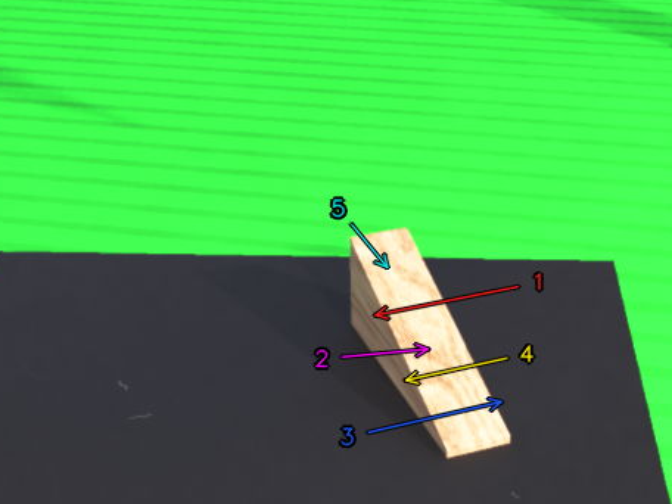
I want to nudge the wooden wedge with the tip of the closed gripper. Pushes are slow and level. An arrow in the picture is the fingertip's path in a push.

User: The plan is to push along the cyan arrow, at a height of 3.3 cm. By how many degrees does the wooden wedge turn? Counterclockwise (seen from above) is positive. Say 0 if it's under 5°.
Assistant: 0
